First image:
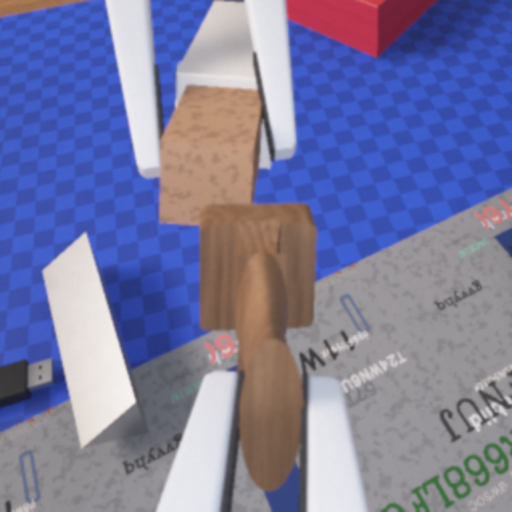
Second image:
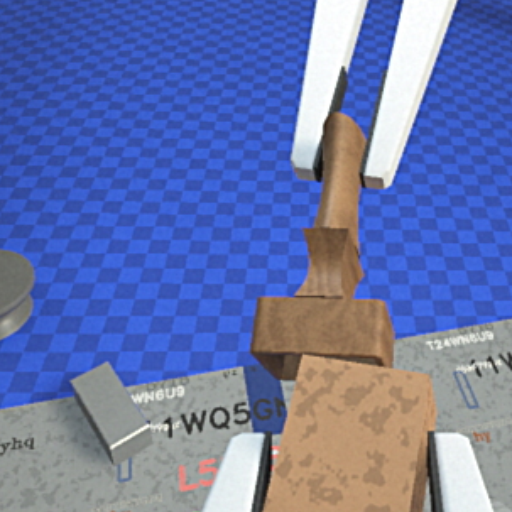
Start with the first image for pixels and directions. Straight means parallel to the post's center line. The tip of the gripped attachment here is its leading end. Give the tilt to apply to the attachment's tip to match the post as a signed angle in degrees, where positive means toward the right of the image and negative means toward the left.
+6°
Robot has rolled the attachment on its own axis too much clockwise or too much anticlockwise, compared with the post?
anticlockwise
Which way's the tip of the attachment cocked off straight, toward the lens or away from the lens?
Away
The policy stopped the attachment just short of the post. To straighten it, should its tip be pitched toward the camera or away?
Its tip should be pitched toward the camera.
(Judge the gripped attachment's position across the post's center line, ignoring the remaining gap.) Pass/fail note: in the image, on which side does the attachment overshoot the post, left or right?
Right
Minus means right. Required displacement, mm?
16.7 mm
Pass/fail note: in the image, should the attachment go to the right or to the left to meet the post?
To the left
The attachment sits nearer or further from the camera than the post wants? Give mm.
Further, 13.7 mm.
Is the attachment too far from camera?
Yes
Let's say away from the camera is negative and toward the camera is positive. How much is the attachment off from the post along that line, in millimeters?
-13.7 mm
